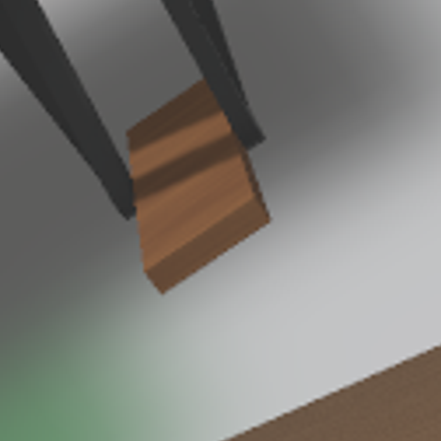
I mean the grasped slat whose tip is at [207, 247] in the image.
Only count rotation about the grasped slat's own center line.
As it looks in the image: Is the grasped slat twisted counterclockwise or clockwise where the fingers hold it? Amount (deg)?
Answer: Counterclockwise, 4 degrees
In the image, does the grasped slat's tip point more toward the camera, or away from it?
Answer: Toward
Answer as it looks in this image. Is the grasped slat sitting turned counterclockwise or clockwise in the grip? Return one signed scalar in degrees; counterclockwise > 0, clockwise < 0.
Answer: +4
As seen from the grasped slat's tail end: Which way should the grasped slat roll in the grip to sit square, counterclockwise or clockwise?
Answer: Counterclockwise
